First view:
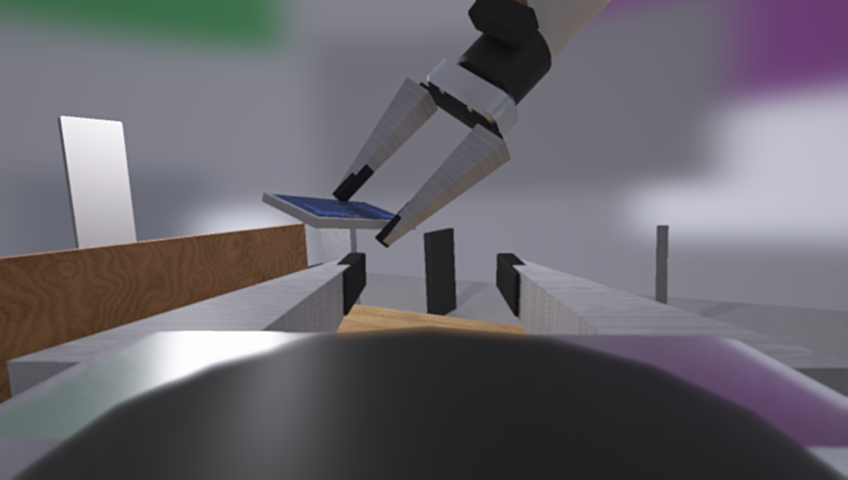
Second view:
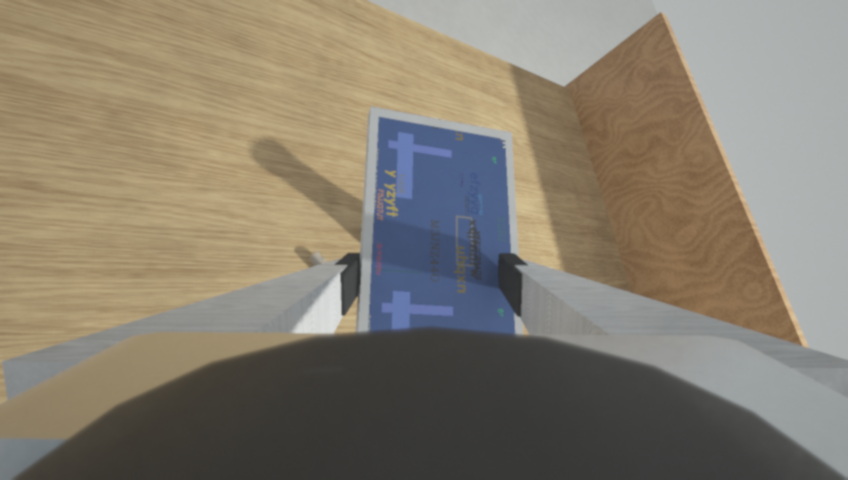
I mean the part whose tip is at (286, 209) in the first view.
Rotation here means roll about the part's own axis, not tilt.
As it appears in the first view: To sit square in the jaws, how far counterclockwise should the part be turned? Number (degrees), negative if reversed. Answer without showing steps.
-18

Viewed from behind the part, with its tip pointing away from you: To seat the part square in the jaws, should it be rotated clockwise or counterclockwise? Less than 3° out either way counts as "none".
counterclockwise

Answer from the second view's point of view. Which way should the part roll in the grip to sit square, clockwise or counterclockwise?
counterclockwise
